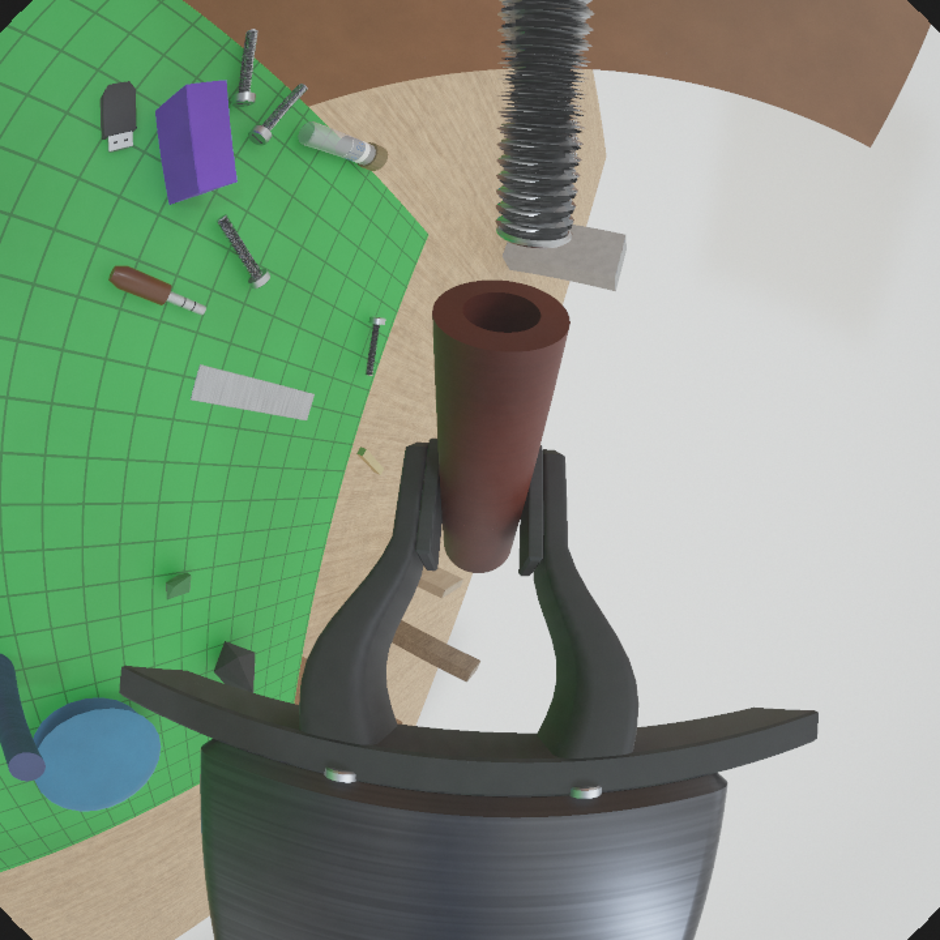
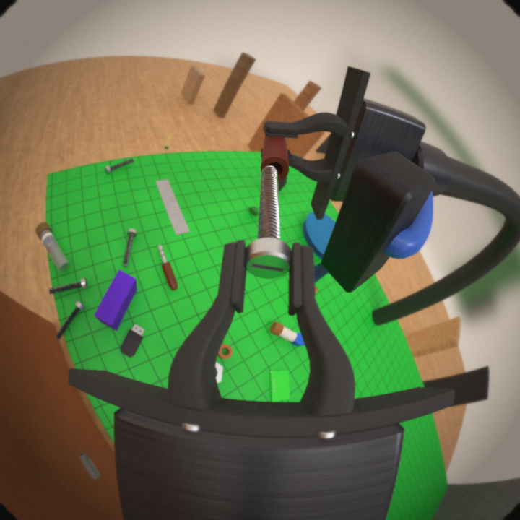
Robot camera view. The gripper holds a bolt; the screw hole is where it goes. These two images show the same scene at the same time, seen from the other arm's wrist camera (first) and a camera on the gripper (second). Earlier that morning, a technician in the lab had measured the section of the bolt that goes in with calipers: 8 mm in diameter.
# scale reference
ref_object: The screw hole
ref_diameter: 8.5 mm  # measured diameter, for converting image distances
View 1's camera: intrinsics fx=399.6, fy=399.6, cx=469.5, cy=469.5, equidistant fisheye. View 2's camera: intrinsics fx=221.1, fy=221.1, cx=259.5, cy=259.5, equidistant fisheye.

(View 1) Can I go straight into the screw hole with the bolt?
Not yet. Swing the bolt's rear end 2.4 degrees right, pivoting on its leading end. Move the bolt 2.4 mm left and 3.0 mm towards the camera. Then guide it straight in.
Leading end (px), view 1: [533, 235]
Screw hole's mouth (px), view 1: [501, 310]
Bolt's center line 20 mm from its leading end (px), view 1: [544, 44]
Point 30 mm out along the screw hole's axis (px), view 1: [526, 20]
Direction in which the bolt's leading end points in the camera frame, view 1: [0.01, 0.57, 0.82]
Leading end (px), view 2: [269, 171]
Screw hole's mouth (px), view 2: [274, 169]
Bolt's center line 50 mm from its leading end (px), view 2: [268, 253]
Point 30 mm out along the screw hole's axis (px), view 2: [274, 203]
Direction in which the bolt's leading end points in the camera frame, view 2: [0.04, -0.81, 0.58]
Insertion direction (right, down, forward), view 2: [0.06, -0.79, 0.61]
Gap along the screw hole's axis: 8.2 mm
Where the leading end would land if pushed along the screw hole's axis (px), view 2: [270, 164]
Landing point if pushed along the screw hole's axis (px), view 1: [525, 300]
